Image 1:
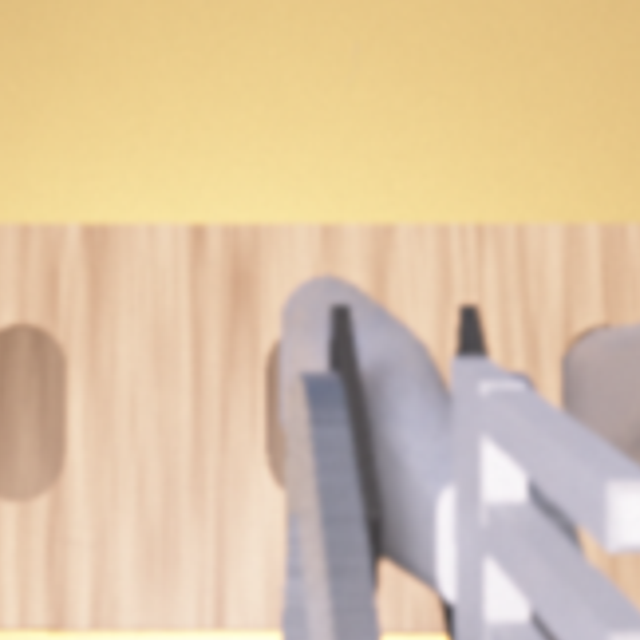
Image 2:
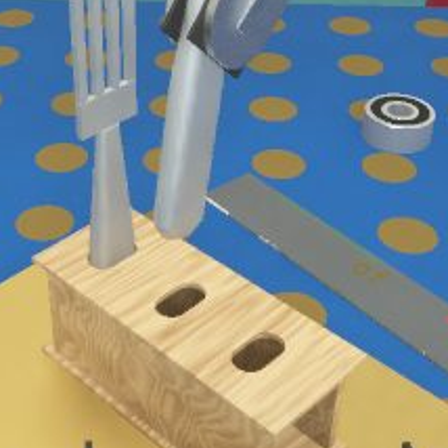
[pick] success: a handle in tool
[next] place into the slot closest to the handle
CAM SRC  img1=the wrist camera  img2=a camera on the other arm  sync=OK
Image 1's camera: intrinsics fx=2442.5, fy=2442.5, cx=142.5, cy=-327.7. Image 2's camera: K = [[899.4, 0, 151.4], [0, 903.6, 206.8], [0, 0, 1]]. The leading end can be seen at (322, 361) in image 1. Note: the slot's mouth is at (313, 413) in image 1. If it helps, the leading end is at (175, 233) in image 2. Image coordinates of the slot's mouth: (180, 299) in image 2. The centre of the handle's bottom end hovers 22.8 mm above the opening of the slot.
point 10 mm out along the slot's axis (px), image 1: (316, 402)
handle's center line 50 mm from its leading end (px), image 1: (403, 460)
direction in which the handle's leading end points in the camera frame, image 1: [-0.03, 0.16, 0.99]
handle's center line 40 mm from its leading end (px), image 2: (197, 77)
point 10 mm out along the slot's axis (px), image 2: (181, 270)
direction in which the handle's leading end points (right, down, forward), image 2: [-0.11, 0.91, 0.41]
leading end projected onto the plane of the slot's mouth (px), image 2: (174, 302)
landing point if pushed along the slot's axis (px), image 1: (315, 390)
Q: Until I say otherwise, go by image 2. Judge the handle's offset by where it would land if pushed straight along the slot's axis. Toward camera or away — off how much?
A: 1.3 mm toward the camera.
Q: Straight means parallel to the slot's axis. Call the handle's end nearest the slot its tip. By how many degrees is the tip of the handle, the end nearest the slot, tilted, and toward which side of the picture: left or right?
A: 6° to the left
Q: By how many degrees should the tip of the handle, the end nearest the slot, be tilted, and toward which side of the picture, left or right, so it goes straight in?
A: 6° to the right
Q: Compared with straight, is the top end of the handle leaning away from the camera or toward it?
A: Away
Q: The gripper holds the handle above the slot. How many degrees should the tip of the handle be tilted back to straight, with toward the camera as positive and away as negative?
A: -12°
